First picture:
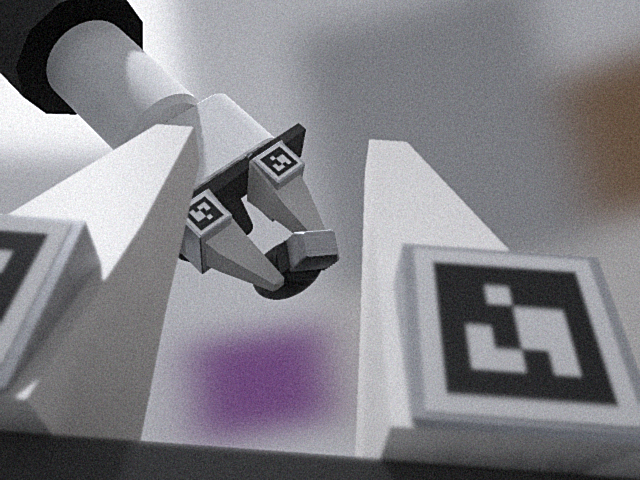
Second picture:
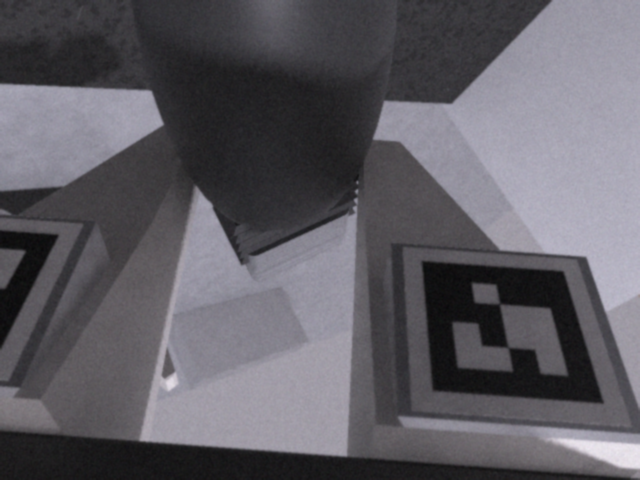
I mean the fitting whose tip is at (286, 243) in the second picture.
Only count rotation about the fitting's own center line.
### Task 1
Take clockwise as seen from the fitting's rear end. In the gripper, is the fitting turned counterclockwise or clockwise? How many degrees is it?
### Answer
counterclockwise, 31.7°

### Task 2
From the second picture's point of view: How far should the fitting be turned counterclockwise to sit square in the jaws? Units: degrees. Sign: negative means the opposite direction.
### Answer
-31.7

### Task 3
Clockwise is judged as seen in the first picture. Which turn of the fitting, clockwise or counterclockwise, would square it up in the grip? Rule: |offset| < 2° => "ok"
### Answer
counterclockwise
